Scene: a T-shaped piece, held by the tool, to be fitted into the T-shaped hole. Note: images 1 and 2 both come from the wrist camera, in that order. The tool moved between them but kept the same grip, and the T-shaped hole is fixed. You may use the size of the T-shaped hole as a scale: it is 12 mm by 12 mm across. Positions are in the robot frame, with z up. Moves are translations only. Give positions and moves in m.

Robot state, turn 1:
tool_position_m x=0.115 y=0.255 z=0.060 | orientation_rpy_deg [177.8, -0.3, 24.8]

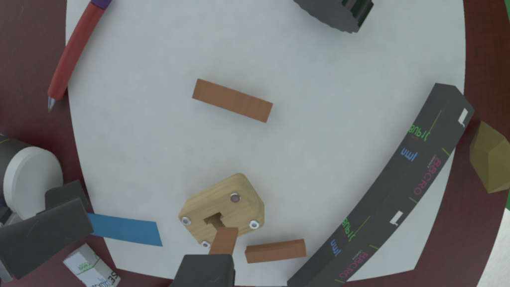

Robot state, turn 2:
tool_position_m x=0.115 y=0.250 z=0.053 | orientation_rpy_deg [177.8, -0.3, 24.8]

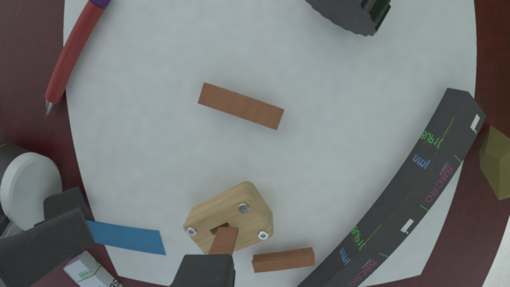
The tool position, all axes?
x=0.115 y=0.250 z=0.053

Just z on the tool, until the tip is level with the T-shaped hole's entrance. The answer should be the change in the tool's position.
x=0.000 y=0.000 z=-0.002

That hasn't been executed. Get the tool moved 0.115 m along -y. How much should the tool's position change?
x=0.000 y=-0.115 z=0.000

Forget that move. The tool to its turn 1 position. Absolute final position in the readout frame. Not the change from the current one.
x=0.115 y=0.255 z=0.060
